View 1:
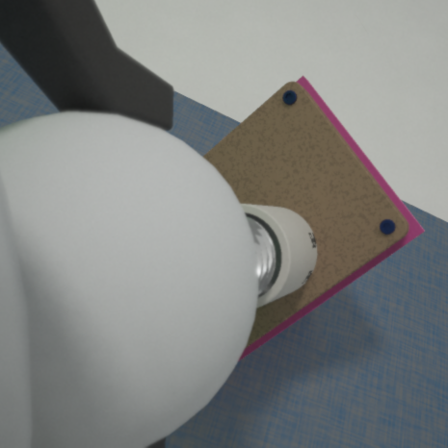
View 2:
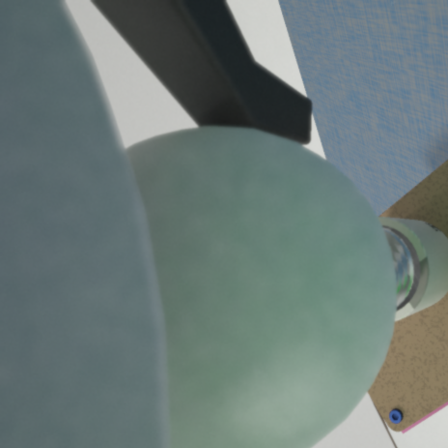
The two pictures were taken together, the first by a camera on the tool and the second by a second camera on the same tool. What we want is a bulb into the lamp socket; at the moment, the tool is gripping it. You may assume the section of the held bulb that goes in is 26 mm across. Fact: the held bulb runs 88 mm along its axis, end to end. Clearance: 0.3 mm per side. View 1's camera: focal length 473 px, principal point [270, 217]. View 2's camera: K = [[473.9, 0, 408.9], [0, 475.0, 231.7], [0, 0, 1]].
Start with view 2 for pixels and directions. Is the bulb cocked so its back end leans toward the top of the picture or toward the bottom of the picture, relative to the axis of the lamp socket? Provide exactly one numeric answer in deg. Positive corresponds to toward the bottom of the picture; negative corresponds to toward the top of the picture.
0
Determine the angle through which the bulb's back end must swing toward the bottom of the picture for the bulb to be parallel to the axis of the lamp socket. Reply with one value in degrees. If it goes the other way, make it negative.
0
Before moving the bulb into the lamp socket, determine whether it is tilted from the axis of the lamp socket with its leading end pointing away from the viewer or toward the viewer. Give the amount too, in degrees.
0°
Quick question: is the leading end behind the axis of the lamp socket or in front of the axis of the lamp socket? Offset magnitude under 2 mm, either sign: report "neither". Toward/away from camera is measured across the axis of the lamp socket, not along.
neither
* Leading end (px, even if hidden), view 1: [236, 257]
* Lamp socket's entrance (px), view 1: [239, 256]
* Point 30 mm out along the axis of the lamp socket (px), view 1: [187, 265]
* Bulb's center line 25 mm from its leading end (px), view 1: [193, 264]
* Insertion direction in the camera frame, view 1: [0.35, 0.01, 0.94]
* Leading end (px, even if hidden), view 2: [374, 270]
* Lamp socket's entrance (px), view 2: [377, 270]
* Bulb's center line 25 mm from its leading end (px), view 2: [331, 277]
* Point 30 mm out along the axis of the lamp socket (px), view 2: [325, 278]
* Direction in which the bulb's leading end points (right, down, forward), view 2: [0.35, 0.00, 0.94]
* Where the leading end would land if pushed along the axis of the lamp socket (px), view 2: [377, 269]
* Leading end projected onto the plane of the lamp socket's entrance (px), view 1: [239, 257]
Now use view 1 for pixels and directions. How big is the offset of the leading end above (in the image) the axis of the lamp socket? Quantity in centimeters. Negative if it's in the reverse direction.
-0.01
